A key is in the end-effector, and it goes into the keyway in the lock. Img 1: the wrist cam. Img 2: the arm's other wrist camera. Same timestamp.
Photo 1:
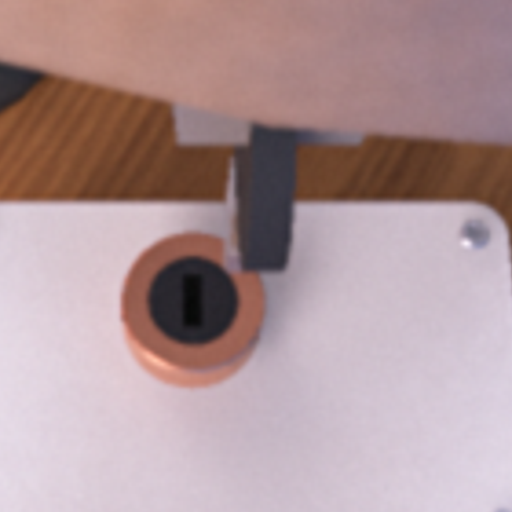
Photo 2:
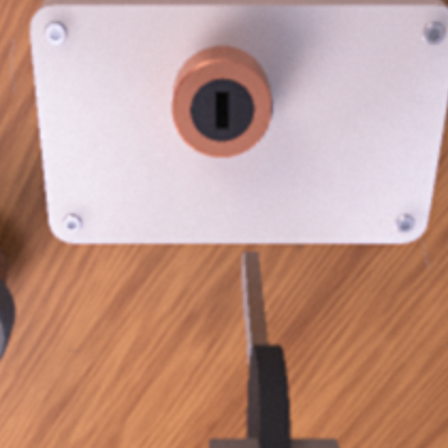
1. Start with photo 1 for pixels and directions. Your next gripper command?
Swing the key's rear end 4° further from the camera, pivoting on its tip. Shift the key 4 mm to the left and 8 mm further from the camera. Then slide it straight in.
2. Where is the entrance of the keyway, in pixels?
[193, 300]
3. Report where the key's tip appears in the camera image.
[235, 248]
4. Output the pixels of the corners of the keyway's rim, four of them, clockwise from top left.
[182, 273], [202, 273], [203, 327], [183, 327]
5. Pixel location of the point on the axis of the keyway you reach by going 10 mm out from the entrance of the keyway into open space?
[195, 280]
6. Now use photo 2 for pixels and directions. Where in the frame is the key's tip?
[249, 261]
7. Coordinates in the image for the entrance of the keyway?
[222, 110]
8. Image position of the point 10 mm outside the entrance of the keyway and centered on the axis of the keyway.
[223, 127]
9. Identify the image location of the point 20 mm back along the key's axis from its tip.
[255, 332]
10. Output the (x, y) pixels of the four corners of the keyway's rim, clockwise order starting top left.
[215, 91], [229, 91], [228, 129], [215, 129]
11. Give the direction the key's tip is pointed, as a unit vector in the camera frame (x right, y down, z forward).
[0.00, -0.61, 0.79]
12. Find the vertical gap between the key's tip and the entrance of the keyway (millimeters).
50 mm
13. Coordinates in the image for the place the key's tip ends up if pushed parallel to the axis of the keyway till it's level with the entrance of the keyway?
[236, 149]
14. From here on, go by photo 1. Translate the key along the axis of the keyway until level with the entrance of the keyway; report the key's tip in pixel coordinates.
[216, 358]
